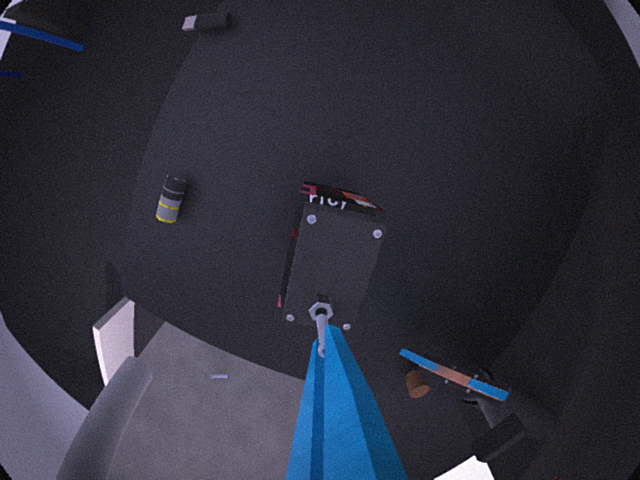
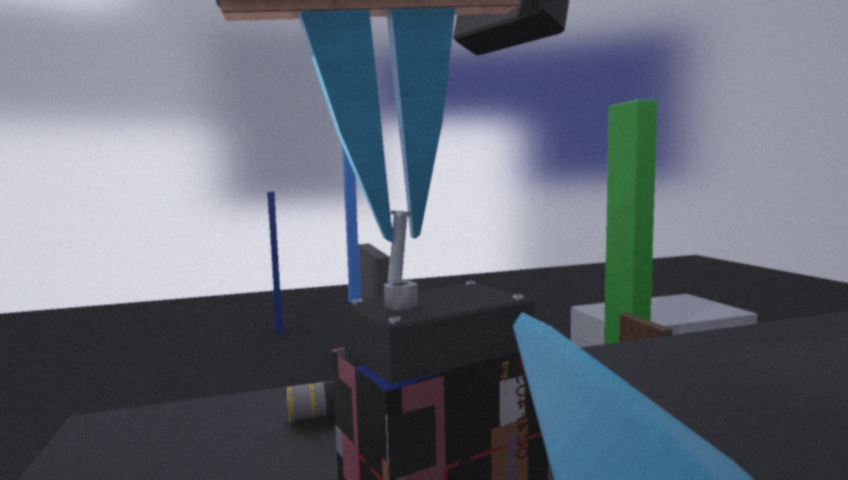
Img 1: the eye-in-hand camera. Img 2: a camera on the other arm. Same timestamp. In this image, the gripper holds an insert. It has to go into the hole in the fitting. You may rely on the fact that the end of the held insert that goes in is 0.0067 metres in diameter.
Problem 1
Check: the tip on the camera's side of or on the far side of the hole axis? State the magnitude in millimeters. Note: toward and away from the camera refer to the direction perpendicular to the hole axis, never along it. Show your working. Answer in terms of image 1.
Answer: Image 1: tip at (321, 318), hole at (321, 312)
Image 2: tip at (395, 281), hole at (400, 283)
Let g be the gap along the axis, d the offset away from image 1's camera, and s the offset to the right in image 1
s ≈ -0.1 mm
In image 1 it looks 3.7 mm out along the axis: 0.58 g + 0.82 d = 3.7
In image 2 it looks 1.1 mm out along the axis: 0.98 g - 0.15 d - 0.15 s = 1.1
Solving: g = 1.6 mm, d = 3.4 mm
Answer: far side, 3.4 mm
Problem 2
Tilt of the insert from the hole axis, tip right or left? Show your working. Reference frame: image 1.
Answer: Tip at (321, 318)
10 mm back along its center line: (323, 327)
If it were straight, that would be at (322, 328)
The difference has a component of 0.9 px right
At about 1.75 px/mm, that's 0.9 / 1.75 = 0.5 mm
Its back end leans asin(0.5 / 10) = 3° that way, so its tip points left
Answer: left
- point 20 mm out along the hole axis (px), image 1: (322, 333)
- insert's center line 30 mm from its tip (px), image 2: (400, 217)
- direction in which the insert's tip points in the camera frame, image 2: [-0.09, 0.99, 0.09]
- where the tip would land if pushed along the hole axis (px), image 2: (395, 284)
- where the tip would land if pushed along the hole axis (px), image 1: (321, 317)
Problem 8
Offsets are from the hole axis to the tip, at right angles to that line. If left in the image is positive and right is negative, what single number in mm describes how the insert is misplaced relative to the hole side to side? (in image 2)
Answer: +2.5 mm
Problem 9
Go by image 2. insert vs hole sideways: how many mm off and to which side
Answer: 2.5 mm, left
